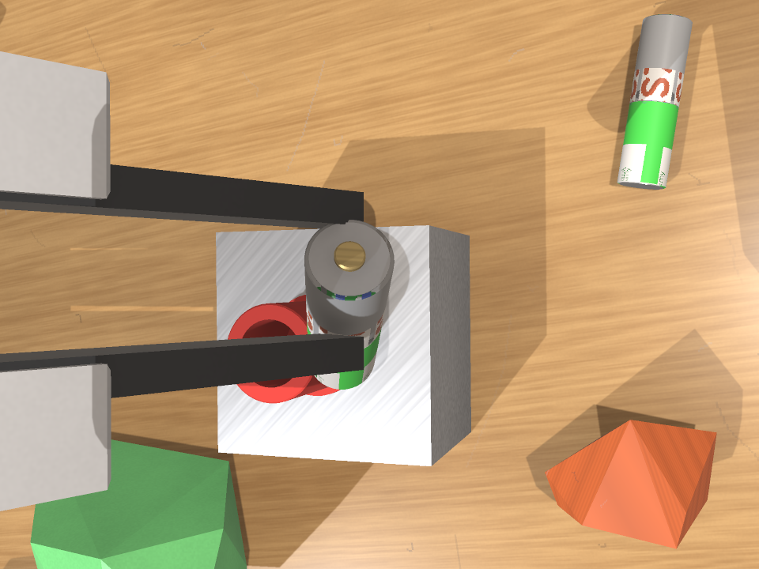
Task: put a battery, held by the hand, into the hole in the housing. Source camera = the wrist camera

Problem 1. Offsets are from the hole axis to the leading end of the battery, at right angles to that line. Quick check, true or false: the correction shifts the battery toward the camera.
False

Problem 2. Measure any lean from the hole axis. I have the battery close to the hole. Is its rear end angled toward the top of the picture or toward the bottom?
Top

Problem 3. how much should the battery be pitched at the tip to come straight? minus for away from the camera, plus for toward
+27°

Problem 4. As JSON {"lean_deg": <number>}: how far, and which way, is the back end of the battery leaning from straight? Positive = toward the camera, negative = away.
{"lean_deg": 27}

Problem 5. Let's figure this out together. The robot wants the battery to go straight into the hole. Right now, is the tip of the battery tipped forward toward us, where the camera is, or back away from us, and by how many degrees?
Back away from us, 27 degrees.
